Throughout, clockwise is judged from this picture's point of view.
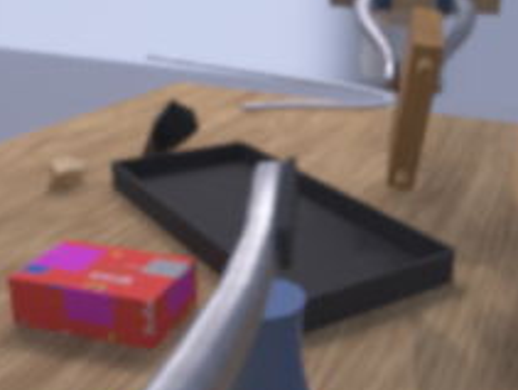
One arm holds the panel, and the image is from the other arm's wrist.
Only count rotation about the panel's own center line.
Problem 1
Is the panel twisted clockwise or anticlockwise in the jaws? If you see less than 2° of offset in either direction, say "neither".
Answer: clockwise

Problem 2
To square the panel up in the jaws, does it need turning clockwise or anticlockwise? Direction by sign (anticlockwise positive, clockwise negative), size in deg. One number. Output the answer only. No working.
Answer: 6
